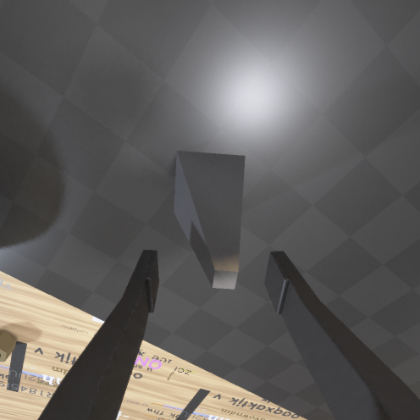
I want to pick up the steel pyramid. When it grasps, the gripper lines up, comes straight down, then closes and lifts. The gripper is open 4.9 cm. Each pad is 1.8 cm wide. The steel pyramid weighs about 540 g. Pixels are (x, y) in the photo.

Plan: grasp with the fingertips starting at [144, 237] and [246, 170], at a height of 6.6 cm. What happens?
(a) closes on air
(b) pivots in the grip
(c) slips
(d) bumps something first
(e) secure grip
c
